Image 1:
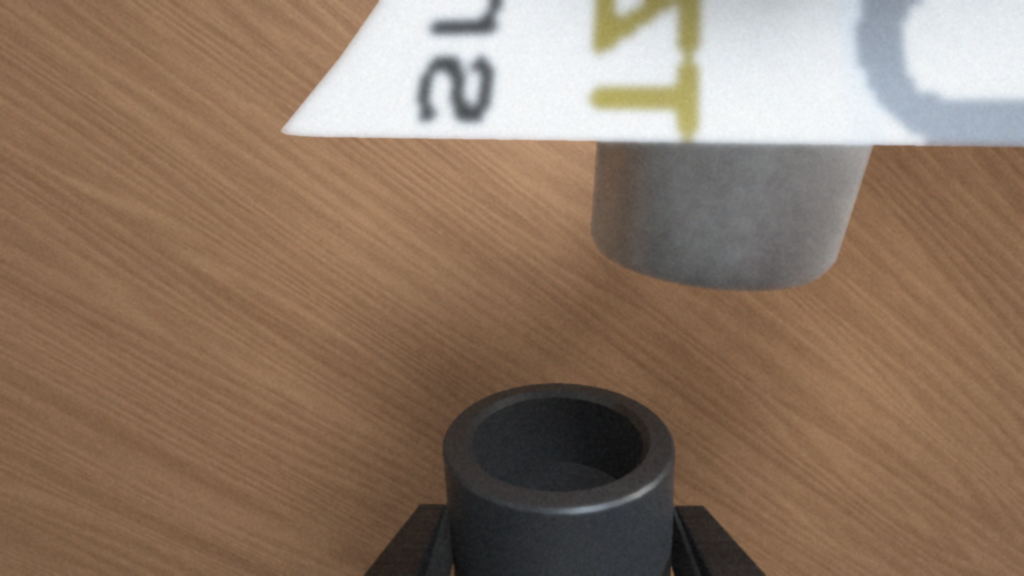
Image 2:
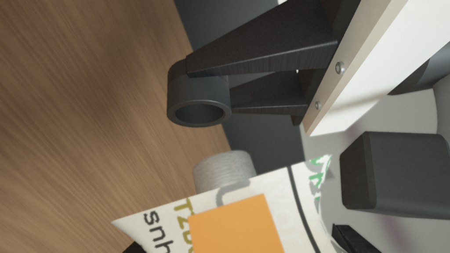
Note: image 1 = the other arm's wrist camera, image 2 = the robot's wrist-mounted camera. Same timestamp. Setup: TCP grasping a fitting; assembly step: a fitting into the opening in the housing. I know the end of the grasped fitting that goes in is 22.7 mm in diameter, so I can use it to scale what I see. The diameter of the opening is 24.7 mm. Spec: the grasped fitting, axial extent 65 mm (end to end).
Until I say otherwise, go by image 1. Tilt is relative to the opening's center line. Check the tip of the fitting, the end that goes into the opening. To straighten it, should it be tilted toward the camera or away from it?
Toward the camera
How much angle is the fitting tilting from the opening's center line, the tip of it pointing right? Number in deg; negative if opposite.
-5
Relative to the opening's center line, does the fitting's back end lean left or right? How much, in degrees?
5 deg right
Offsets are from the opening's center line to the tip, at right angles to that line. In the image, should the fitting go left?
Yes
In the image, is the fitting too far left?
No
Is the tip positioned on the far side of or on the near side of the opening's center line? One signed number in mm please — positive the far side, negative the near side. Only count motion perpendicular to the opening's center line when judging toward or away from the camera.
-9.7
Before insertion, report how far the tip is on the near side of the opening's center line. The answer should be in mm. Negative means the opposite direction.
9.7
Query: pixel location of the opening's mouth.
[555, 430]
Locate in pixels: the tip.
[701, 246]
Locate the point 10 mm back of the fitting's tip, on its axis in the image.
[719, 145]
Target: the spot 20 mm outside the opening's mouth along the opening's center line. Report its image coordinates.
[551, 298]
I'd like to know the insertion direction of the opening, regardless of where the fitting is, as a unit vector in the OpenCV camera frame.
[0.05, 0.97, 0.22]
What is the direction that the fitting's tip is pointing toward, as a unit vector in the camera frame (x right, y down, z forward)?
[0.00, 0.91, 0.42]
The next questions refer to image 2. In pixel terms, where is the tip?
[220, 162]
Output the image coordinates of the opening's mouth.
[199, 116]
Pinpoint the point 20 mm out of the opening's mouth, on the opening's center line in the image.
[201, 154]
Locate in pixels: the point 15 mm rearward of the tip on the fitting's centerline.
[232, 202]
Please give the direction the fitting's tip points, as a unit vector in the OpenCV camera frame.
[-0.27, -0.86, 0.44]
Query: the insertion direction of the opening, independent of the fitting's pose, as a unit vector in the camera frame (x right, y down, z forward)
[-0.09, -0.93, 0.36]
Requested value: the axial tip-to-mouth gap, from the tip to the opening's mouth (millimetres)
28.2
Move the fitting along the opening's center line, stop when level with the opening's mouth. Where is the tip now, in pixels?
[215, 97]
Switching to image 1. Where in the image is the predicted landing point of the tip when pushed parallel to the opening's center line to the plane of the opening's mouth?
[690, 485]
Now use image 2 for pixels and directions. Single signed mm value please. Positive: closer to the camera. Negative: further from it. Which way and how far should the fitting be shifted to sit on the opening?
-18.0
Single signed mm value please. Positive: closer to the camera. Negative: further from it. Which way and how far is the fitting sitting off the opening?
18.0
